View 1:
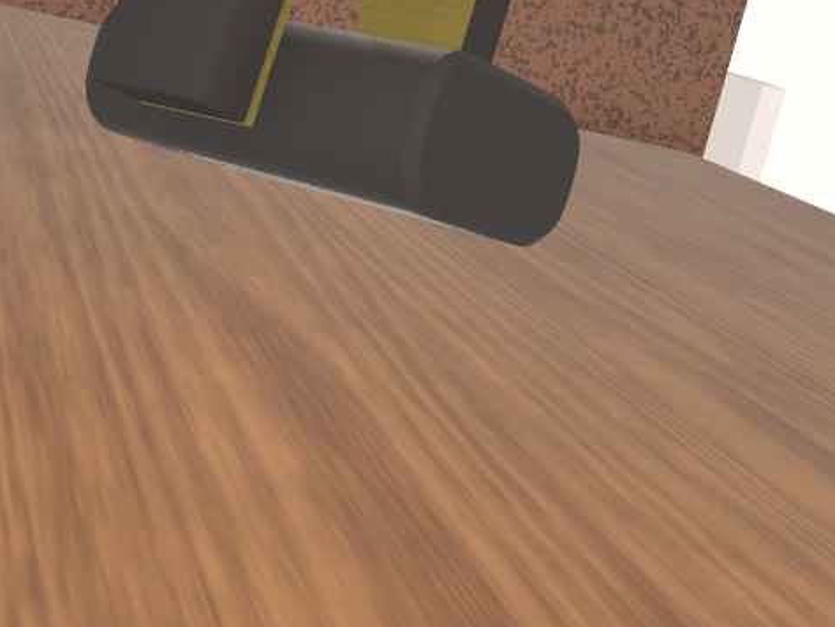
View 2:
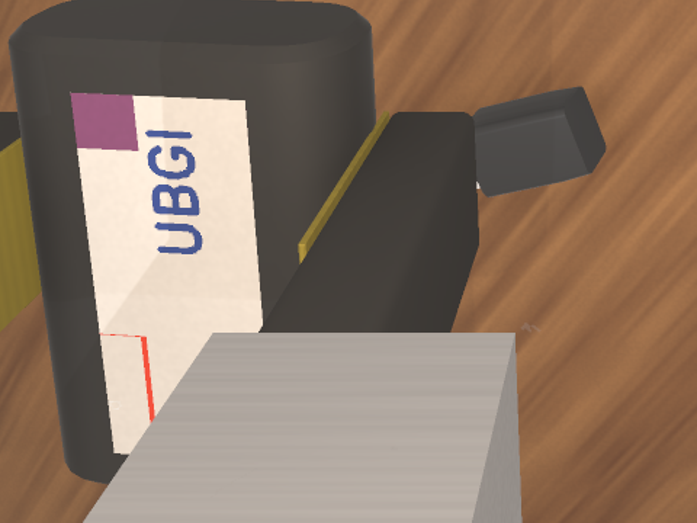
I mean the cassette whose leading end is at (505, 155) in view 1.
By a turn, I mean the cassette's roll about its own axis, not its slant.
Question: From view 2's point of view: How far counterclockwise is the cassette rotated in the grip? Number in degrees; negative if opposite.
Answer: -4

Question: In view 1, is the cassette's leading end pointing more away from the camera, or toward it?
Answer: Toward
